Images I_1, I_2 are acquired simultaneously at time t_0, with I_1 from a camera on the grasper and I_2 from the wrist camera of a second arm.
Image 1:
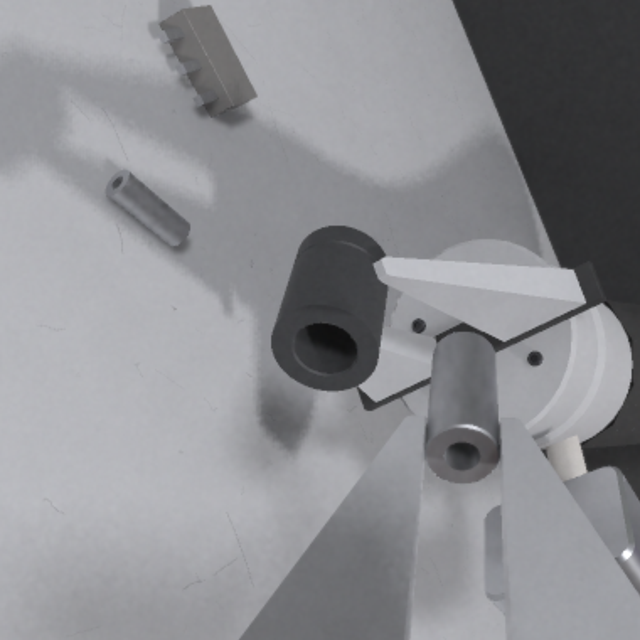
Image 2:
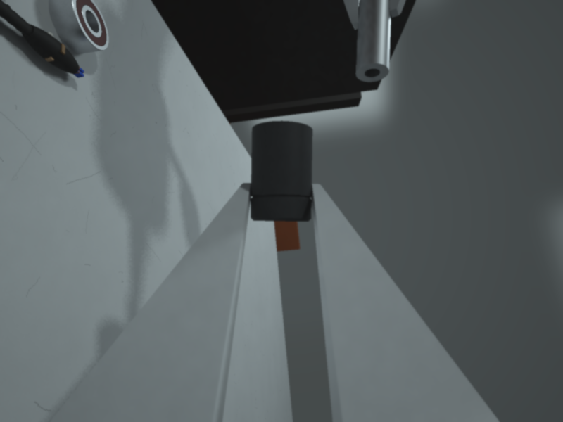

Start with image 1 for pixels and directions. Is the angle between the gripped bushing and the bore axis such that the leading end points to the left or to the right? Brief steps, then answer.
Leading end at (464, 359)
20 mm back along its center line: (462, 427)
If it were straight, that would be at (464, 438)
The difference has a component of 3.6 px to the left
At about 6.42 px/mm, that's 3.6 / 6.42 = 0.6 mm
Its tail end leans asin(0.6 / 20) = 2° that way, so its leading end points to the right
Final answer: right
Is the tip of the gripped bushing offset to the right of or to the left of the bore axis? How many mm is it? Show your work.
Leading end at (464, 359), bore at (325, 350)
Gap along the axis ≈ 19.6 mm
Pushed straight in, it lands at (464, 297)
Its miss has a component of 131.9 px to the right
Scale that way ≈ 5.07 px/mm
Offset = 131.9 / 5.07 = 26.0 mm
Final answer: right, 26.0 mm
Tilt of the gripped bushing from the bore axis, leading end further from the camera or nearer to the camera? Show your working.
If it were straight, the gripped bushing would be seen about 37° from end-on
It's seen about 31° from end-on
Its tail end leans 37 - 31 = 6° nearer to the camera, so its leading end points further from the camera
Final answer: further
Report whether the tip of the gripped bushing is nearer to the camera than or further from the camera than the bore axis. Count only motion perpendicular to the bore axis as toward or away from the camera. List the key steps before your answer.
Image 1: leading end at (464, 359), bore at (325, 350)
Image 2: leading end at (372, 73), bore at (282, 130)
Let g be the gap along the axis, d the offset away from image 1's camera, and s the offset to the right in image 1
s ≈ 26.0 mm
In image 1 it looks -4.3 mm out along the axis: 0.62 g + 0.78 d - 0.11 s = -4.3
In image 2 it looks 19.9 mm out along the axis: 0.96 g + 0.21 d + 0.18 s = 19.9
Solving: g = 19.7 mm, d = -17.5 mm
Final answer: nearer
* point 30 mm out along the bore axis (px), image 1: (302, 453)
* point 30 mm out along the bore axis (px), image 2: (283, 47)
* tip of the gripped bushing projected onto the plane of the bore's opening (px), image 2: (371, 129)
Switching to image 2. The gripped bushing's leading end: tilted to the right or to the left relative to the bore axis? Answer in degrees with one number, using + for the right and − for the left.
-2
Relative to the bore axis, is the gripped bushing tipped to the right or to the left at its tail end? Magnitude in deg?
right, 2°
